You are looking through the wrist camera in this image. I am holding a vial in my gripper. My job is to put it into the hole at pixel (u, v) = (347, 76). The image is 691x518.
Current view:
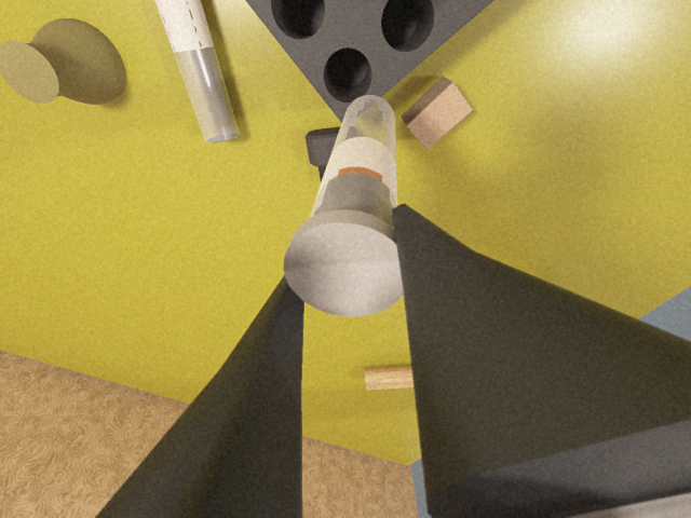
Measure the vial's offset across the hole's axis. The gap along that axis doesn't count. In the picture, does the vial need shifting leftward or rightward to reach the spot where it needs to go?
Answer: It needs shifting leftward.
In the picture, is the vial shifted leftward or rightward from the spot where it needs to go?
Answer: It's shifted rightward.
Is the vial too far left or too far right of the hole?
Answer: right
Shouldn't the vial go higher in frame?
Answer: Yes
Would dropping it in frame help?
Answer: No
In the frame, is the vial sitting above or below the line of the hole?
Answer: Below
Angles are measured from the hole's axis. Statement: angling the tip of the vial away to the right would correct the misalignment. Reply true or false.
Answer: false
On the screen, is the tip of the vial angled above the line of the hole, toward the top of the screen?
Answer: Yes
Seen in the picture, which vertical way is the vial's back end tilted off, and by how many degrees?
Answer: Down, 4°
